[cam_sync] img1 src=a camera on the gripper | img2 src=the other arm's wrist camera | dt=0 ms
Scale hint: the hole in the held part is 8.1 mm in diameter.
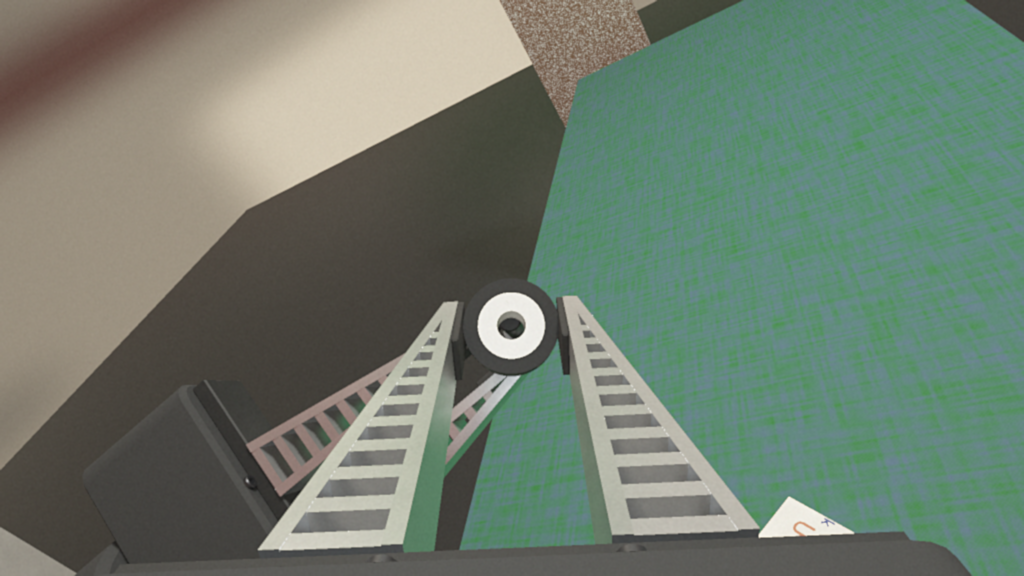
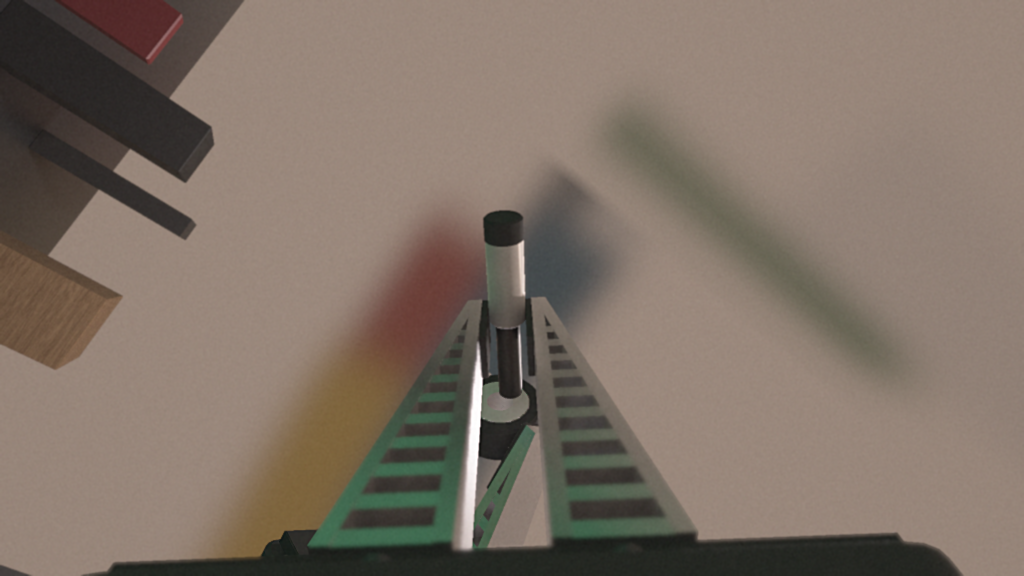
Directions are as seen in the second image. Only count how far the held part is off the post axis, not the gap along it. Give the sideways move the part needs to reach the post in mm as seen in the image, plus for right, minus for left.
+3.4 mm

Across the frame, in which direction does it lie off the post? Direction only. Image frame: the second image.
left

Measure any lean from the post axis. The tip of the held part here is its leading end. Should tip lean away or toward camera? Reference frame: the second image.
away

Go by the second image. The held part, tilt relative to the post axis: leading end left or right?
Right

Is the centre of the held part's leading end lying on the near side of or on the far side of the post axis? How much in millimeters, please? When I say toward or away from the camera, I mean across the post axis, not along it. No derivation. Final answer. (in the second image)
Near side, 1.6 mm

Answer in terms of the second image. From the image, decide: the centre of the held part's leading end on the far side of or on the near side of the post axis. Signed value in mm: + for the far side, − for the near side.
-1.6
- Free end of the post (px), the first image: (509, 319)
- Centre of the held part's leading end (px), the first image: (511, 331)
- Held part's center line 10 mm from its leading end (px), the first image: (511, 326)
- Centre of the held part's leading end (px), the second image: (500, 401)
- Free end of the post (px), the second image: (510, 393)
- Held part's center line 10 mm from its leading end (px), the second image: (499, 424)
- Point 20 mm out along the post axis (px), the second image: (512, 443)
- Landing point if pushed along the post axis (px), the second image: (499, 396)
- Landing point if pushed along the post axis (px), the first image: (511, 331)
